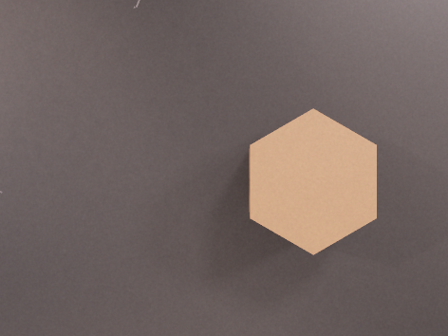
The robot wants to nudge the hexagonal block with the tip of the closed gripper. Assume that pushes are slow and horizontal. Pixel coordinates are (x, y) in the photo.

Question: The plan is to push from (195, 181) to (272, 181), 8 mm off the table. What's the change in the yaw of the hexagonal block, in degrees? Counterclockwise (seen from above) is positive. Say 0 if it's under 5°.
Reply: 0
